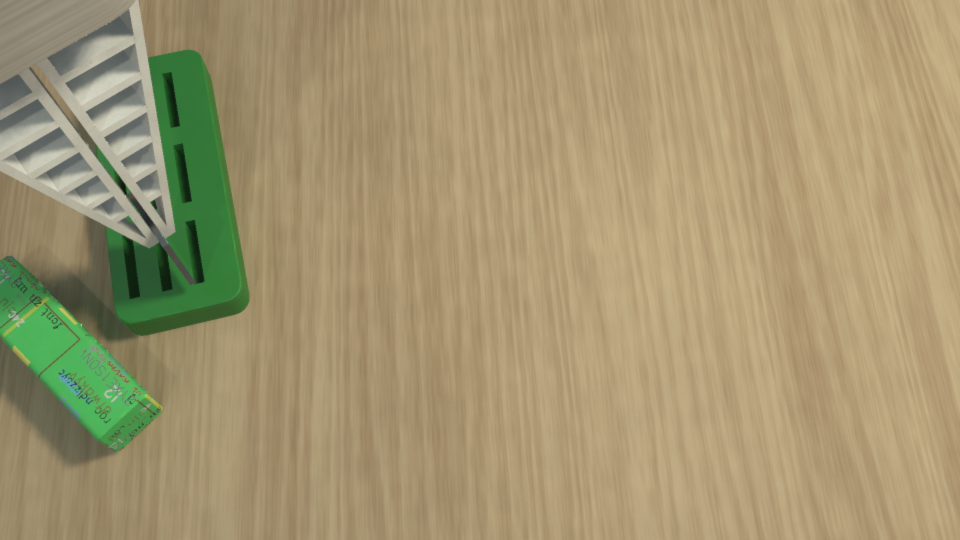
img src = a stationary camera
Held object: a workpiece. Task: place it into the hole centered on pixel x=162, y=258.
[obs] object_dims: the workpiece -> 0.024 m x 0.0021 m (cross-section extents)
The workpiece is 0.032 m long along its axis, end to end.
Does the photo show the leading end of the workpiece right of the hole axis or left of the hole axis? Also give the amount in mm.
right, 7 mm
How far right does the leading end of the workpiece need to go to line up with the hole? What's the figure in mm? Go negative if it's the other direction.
-7
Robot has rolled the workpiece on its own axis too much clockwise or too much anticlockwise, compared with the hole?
anticlockwise
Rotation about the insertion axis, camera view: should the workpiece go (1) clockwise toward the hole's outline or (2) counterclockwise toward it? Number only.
1
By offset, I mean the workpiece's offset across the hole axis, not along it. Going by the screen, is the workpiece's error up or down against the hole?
The error is down on the screen.
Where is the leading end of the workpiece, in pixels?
(176, 259)
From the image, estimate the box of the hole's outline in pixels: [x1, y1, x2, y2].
[153, 226, 172, 291]
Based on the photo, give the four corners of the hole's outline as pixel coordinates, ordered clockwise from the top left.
(153, 228), (163, 226), (172, 289), (162, 291)
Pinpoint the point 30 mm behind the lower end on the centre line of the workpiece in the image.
(149, 221)
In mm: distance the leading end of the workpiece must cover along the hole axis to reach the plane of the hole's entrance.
6 mm
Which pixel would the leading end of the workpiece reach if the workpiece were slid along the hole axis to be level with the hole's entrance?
(181, 266)
